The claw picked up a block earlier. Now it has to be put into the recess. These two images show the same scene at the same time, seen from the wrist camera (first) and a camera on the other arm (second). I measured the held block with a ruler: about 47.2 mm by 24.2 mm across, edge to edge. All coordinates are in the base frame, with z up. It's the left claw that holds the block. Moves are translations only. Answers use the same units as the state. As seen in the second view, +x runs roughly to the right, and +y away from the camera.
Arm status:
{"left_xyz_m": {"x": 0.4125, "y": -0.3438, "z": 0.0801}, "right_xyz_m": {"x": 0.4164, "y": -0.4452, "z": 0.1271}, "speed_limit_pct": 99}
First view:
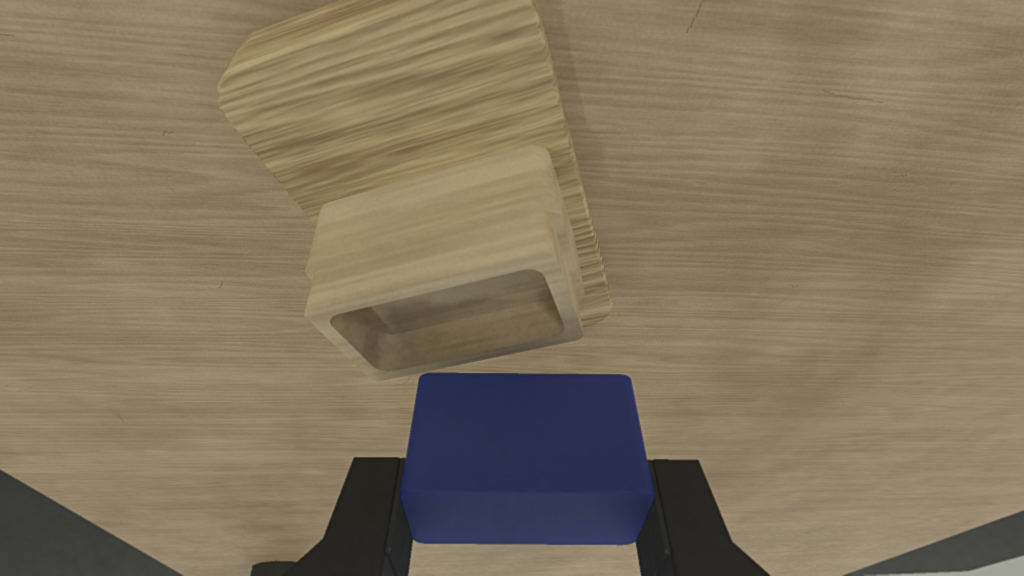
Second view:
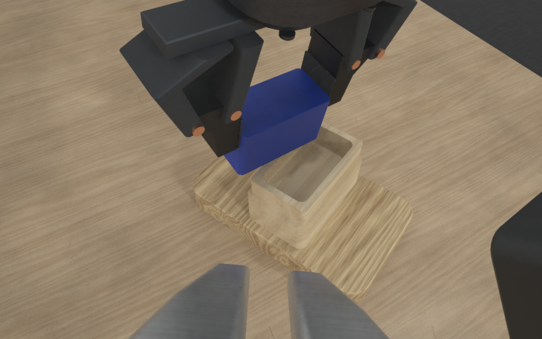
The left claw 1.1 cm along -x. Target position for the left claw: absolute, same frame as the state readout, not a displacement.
{"x": 0.4015, "y": -0.3438, "z": 0.0801}
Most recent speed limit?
99%
